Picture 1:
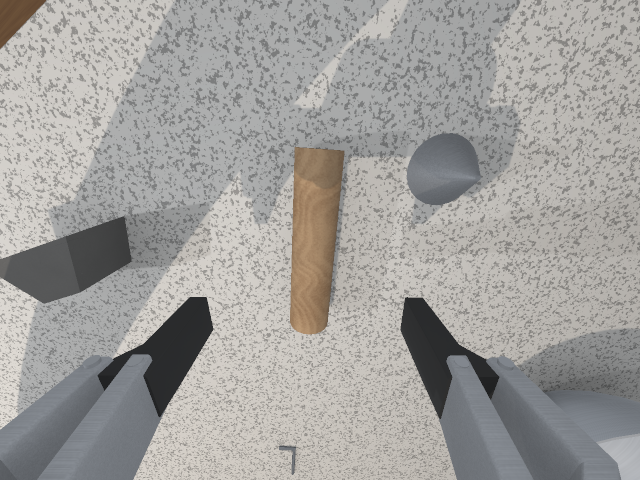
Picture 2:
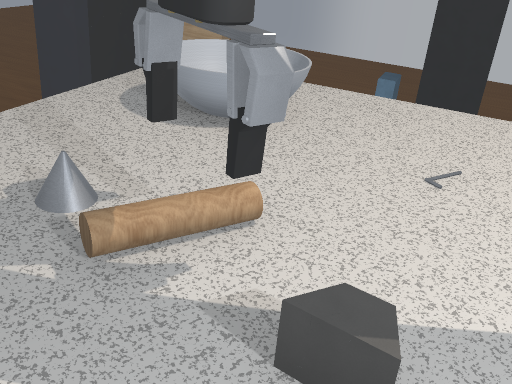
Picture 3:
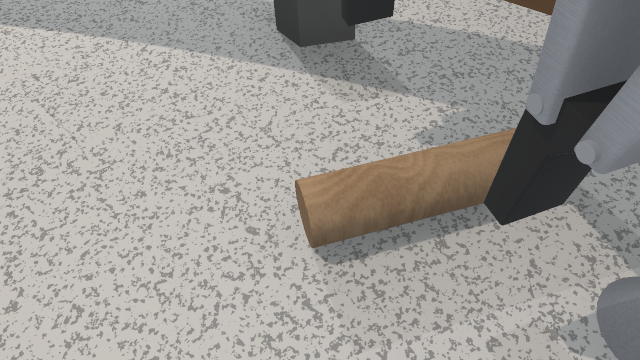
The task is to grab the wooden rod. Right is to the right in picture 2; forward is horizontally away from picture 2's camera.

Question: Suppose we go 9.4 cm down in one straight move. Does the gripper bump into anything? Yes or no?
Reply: Yes
